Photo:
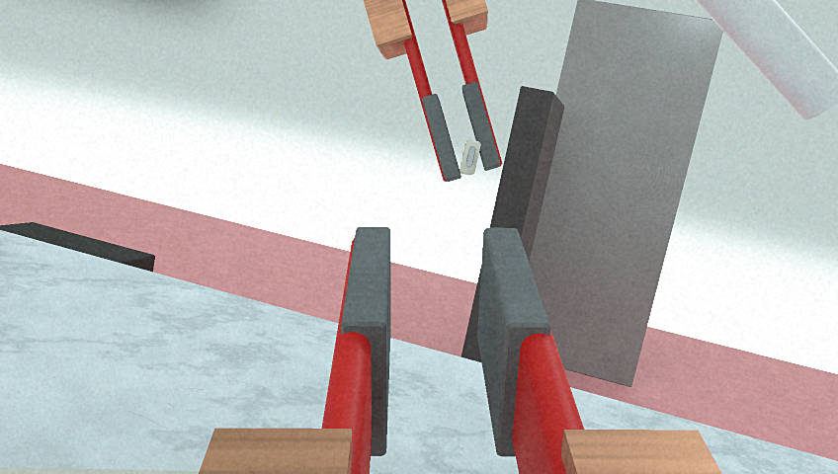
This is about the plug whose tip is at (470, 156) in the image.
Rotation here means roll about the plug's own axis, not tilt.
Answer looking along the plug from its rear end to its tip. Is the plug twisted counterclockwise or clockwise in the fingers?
Counterclockwise

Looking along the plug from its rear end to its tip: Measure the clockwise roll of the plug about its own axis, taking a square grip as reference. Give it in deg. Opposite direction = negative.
-28

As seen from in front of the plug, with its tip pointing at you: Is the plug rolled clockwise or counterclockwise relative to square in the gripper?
Clockwise

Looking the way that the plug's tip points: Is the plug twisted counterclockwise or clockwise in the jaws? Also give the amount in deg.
Counterclockwise, 28°
